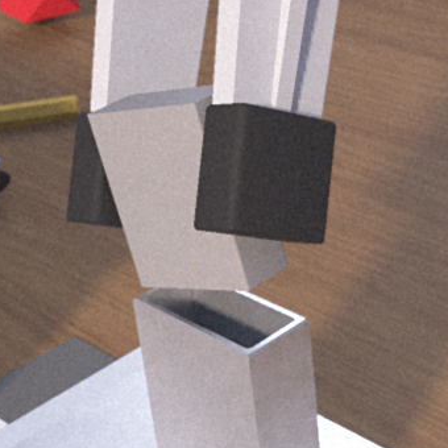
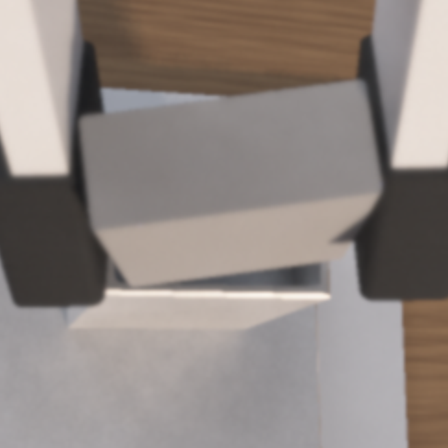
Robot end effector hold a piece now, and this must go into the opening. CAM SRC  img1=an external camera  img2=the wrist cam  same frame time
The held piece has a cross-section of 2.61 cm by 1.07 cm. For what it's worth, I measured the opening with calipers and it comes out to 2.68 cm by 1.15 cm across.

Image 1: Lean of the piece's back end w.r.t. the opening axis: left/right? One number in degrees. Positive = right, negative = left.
-9

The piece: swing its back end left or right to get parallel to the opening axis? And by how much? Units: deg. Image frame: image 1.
Right, 9°

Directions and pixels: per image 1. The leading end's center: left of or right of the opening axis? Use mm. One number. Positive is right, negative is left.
-0.1

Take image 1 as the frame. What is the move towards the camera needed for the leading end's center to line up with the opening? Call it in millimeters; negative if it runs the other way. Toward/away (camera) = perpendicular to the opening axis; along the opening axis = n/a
+0.3

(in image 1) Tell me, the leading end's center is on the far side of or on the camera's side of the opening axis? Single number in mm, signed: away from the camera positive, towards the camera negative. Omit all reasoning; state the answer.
+0.3

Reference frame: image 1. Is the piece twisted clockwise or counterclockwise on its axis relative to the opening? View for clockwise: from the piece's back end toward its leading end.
Counterclockwise

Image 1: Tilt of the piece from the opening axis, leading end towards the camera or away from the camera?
Towards

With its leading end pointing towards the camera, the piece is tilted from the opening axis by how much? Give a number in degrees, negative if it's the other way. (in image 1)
+13

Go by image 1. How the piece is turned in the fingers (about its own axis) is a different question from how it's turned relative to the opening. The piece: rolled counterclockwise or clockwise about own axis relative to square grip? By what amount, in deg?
Counterclockwise, 7°
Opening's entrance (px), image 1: [217, 308]
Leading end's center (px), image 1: [213, 276]
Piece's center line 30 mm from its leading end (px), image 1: [162, 109]
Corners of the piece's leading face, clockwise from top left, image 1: [140, 286], [181, 262], [289, 264], [248, 291]
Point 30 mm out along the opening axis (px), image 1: [197, 151]
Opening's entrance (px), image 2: [220, 240]
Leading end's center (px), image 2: [231, 229]
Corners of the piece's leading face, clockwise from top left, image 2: [118, 201], [331, 172], [344, 258], [129, 287]
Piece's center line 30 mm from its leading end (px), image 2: [229, 160]
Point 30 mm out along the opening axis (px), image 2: [296, 184]
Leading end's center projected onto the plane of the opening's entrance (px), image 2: [217, 239]
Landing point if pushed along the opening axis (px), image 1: [217, 307]
